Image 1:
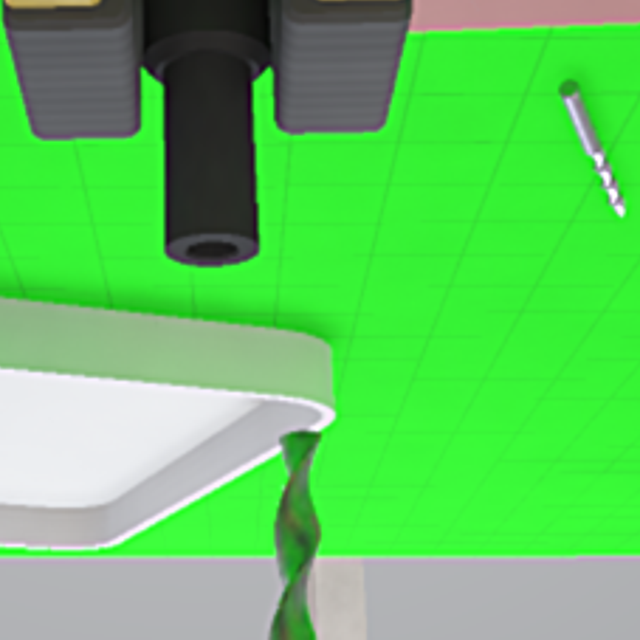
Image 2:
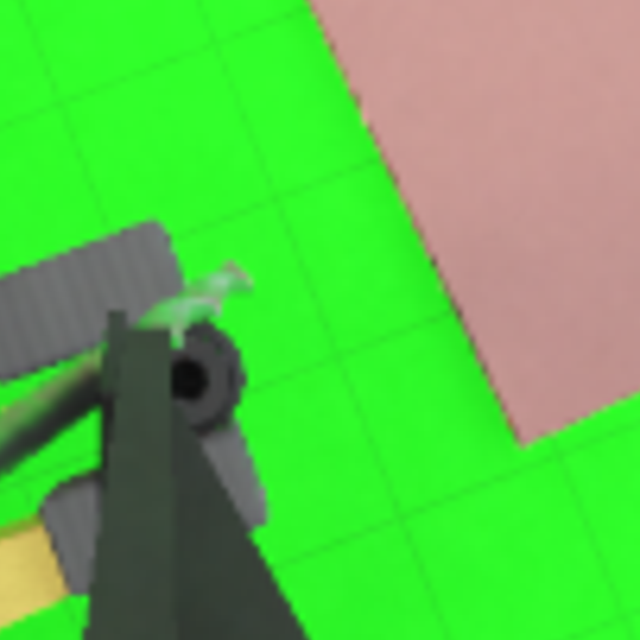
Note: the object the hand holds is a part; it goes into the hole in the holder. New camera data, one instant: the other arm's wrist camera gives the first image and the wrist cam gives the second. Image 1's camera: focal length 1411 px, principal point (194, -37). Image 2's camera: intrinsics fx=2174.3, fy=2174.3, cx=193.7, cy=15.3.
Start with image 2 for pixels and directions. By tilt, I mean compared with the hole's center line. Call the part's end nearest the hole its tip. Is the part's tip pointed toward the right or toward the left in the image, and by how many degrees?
Toward the right, 18°
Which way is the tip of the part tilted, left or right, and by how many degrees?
Right, 18 degrees
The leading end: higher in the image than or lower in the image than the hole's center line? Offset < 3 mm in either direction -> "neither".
Higher
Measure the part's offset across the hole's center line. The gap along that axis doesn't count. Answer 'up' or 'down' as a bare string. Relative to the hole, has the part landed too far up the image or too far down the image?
up
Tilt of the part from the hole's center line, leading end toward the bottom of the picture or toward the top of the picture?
Up
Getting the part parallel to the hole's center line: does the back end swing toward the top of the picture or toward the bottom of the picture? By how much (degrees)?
Up, 13 degrees
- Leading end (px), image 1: (301, 436)
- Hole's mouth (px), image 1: (212, 251)
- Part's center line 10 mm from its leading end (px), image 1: (296, 574)
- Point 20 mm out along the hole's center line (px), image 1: (221, 564)
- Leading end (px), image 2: (238, 277)
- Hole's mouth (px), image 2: (185, 381)
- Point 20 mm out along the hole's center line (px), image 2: (181, 389)
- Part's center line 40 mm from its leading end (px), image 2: (18, 432)
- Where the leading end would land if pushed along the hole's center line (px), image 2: (237, 280)
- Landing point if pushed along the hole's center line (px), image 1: (292, 280)
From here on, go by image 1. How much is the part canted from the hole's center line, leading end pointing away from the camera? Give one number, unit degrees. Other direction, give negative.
22
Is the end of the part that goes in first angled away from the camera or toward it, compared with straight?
away
